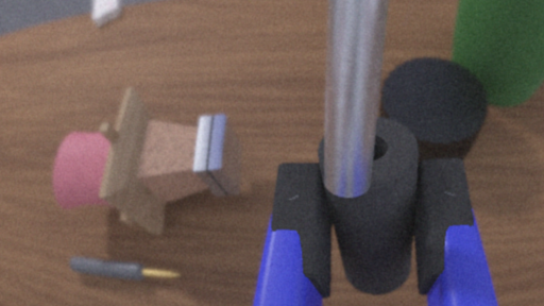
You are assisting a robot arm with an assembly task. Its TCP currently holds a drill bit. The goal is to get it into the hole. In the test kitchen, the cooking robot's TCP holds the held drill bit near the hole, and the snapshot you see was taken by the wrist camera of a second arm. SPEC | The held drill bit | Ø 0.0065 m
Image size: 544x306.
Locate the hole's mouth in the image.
(367, 145)

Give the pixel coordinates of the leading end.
(347, 185)

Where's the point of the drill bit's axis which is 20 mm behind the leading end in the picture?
(354, 50)

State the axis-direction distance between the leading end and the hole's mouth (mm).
2.7 mm

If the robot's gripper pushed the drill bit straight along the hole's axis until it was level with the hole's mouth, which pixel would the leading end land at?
(349, 197)

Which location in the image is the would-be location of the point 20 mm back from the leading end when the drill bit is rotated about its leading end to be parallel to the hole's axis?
(330, 60)

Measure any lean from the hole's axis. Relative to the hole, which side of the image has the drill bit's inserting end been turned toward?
Left

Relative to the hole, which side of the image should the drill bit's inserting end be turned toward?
Right

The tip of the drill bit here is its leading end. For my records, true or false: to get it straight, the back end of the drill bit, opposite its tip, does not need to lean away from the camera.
True

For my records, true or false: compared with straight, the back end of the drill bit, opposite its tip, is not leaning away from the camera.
False

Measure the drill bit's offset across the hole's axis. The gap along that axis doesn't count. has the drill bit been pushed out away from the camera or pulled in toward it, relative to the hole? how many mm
pulled in toward the camera, 11.0 mm

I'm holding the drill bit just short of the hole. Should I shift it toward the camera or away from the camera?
I should shift it away from the camera.
